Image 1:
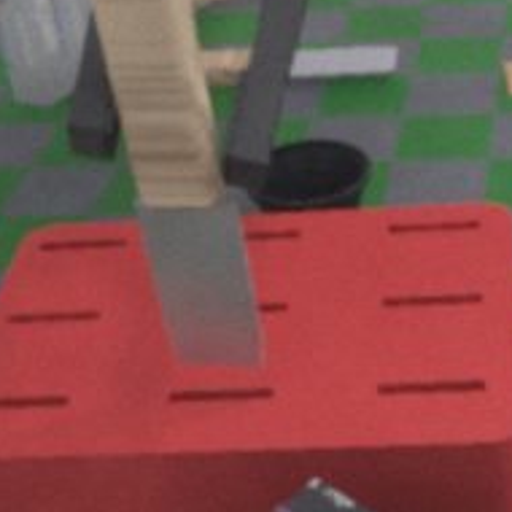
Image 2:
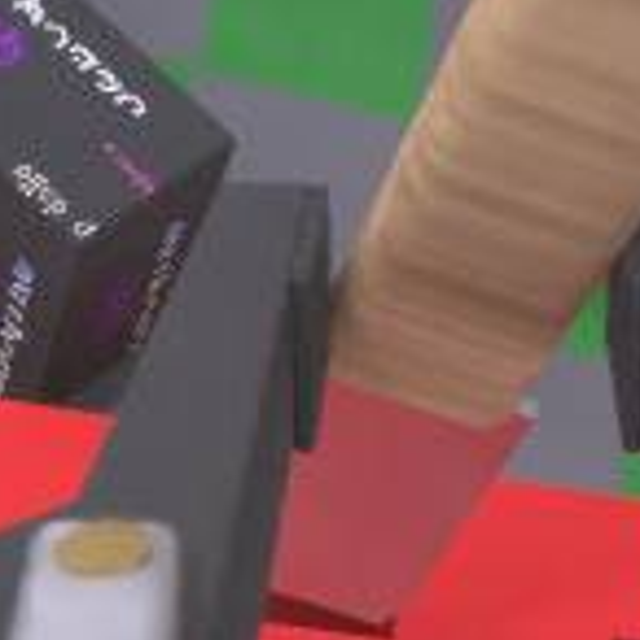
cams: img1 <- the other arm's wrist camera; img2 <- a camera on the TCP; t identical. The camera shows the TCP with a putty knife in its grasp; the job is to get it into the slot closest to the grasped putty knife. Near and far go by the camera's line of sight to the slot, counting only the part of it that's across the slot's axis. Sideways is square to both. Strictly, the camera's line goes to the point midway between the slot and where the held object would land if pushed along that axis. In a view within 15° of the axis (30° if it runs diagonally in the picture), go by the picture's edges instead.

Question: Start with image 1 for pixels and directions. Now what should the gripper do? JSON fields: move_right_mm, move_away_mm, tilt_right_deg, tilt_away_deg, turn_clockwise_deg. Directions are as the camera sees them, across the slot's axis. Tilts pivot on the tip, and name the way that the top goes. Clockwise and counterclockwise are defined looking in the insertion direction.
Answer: {"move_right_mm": -1.4, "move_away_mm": -1.3, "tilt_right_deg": 1, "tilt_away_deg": 0, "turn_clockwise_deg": -10}
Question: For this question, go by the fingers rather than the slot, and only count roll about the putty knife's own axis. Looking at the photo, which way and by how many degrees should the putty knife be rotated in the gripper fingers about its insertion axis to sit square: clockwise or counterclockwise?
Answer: counterclockwise, 11°
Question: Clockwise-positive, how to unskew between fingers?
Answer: -11°
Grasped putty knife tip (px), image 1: (221, 364)
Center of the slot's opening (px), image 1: (220, 395)
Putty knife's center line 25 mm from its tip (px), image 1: (199, 266)
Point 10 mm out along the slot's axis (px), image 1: (213, 358)
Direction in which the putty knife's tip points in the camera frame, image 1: [0.12, 0.81, 0.58]
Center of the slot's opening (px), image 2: (279, 607)
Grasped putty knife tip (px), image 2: (284, 590)
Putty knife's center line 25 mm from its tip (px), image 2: (359, 460)
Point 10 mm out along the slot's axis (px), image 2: (304, 560)
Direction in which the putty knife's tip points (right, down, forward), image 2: [-0.31, 0.61, 0.73]
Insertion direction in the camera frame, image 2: [-0.29, 0.61, 0.73]
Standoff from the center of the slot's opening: 6.9 mm
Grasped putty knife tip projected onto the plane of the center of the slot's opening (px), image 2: (267, 622)
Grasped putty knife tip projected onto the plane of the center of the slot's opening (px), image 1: (226, 390)
